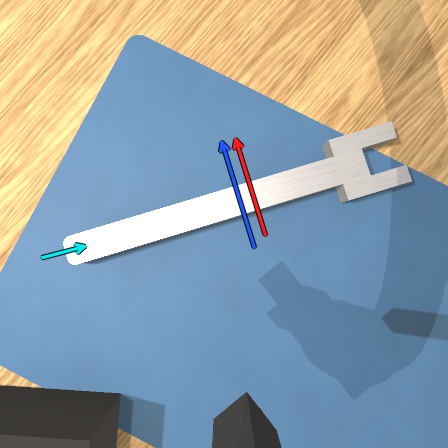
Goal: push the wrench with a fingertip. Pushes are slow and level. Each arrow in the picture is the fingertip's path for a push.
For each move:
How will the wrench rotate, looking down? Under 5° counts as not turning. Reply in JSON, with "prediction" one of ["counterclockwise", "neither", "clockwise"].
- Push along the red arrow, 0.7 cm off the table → {"prediction": "counterclockwise"}
